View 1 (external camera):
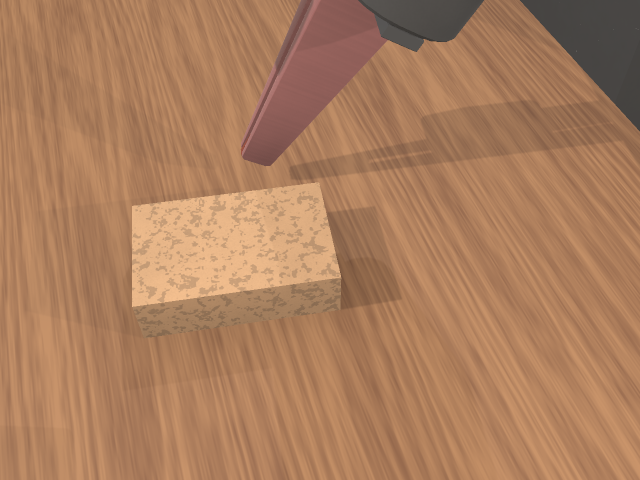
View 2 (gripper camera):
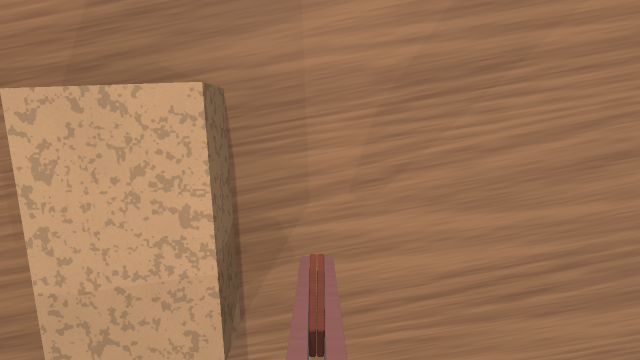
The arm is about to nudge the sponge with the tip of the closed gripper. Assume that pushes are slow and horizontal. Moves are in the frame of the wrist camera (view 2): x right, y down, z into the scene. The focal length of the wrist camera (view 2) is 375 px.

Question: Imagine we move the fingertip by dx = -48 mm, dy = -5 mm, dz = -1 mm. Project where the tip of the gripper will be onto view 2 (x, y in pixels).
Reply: (178, 255)

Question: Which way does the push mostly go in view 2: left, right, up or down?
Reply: left

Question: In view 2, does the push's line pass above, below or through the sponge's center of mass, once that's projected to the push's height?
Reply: Below it

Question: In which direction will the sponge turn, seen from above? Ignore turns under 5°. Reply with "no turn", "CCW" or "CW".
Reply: CW

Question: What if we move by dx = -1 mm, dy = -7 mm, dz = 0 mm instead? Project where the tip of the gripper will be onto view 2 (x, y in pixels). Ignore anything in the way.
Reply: (315, 248)
